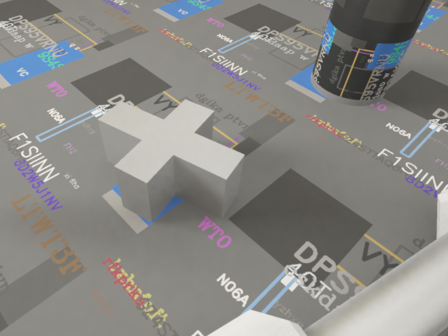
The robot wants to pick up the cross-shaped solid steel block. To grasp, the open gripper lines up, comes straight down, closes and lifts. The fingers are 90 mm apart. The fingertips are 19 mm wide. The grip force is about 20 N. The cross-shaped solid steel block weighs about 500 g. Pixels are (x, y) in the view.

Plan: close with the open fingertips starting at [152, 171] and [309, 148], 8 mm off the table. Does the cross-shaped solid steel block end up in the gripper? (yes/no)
no
